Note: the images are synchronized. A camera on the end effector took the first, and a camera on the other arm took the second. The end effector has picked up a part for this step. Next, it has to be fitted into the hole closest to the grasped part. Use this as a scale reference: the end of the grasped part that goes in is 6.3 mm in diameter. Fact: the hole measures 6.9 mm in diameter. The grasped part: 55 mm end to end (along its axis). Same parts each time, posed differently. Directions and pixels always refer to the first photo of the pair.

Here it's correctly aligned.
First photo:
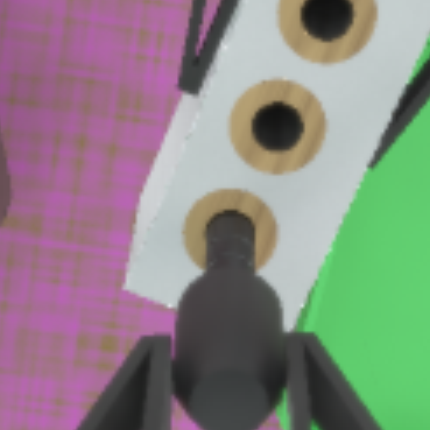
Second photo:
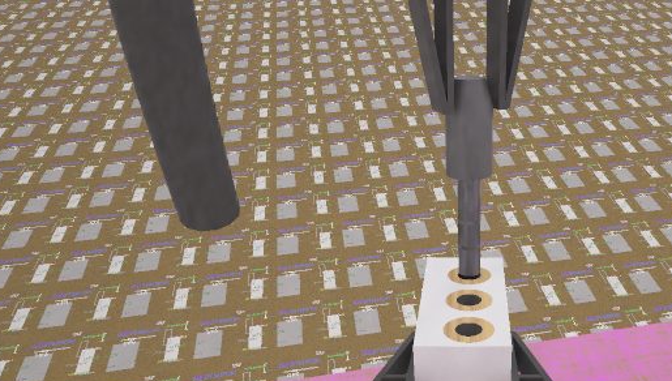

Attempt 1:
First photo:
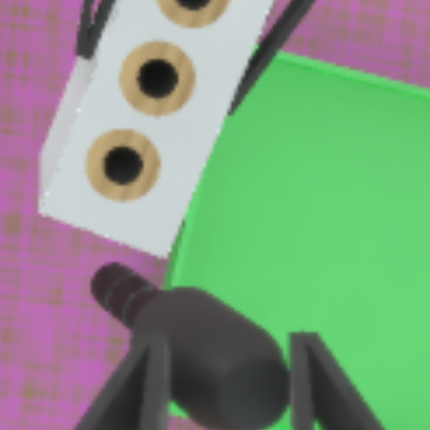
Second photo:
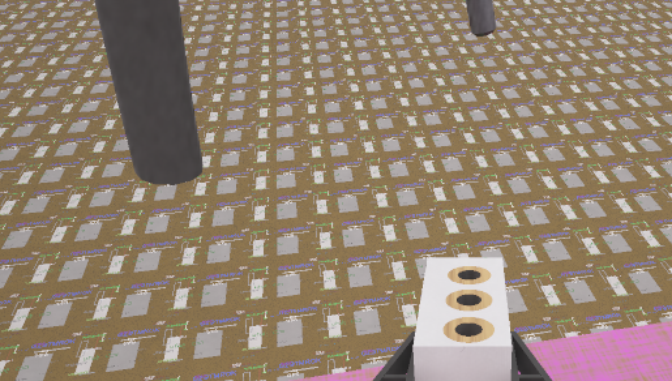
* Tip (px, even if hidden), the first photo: (111, 284)

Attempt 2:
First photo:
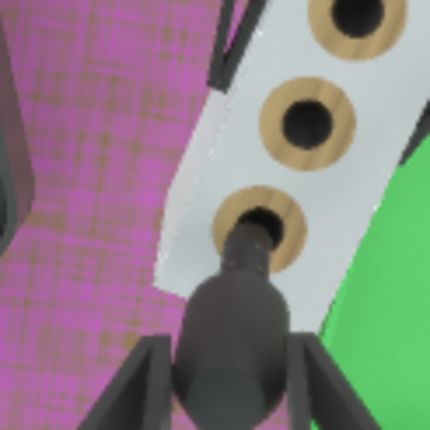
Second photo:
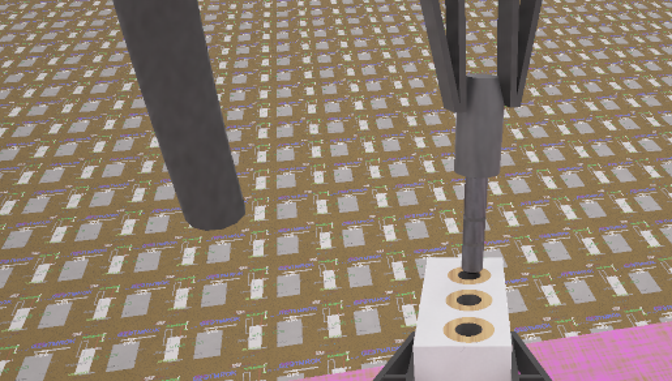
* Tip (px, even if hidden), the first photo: (248, 243)

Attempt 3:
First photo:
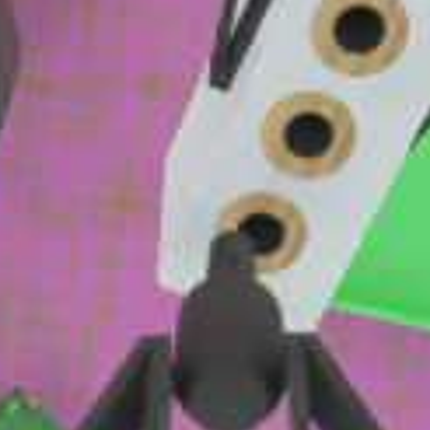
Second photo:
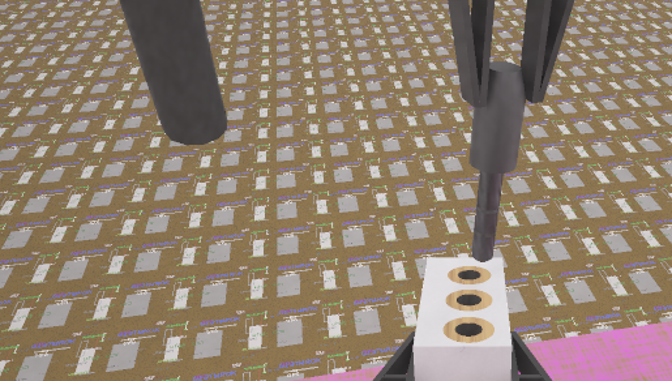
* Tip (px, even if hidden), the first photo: (232, 251)

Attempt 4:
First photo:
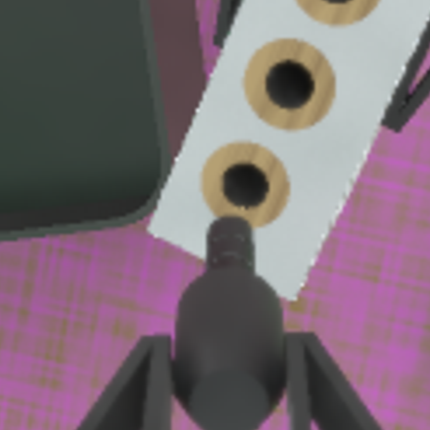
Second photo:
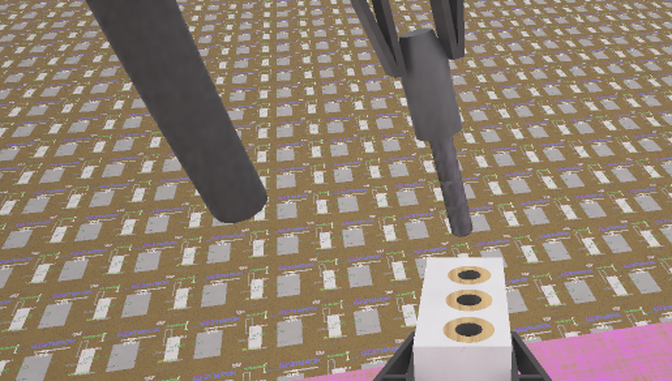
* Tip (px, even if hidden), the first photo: (230, 234)
